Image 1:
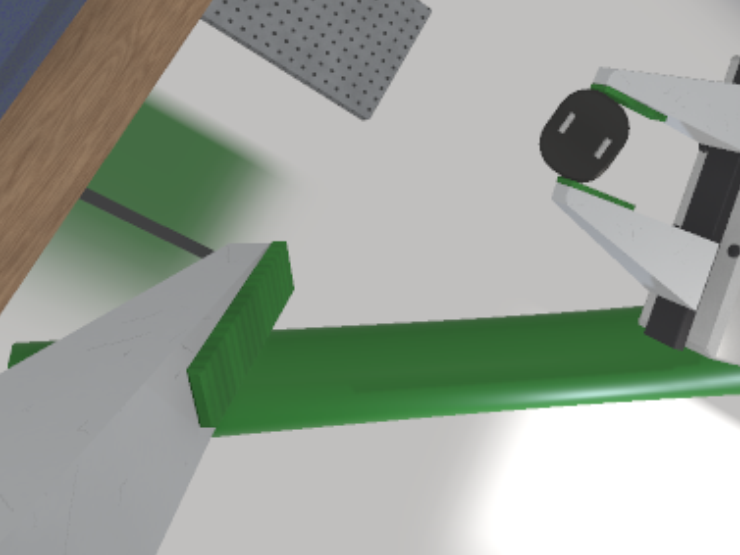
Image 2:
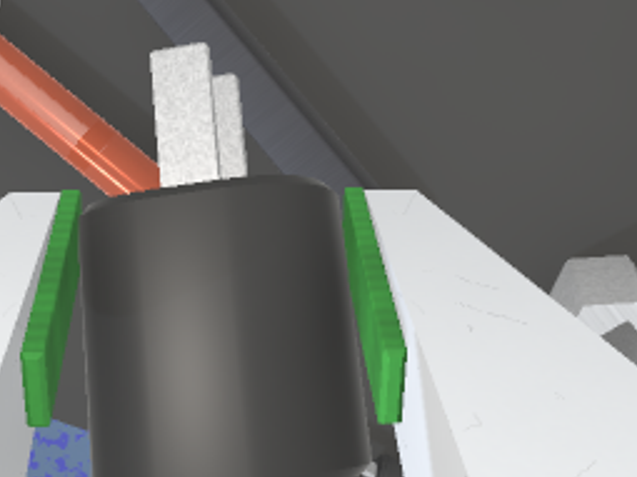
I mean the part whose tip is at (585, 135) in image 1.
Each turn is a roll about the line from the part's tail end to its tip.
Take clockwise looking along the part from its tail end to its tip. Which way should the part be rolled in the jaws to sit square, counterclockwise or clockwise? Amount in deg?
16 deg clockwise
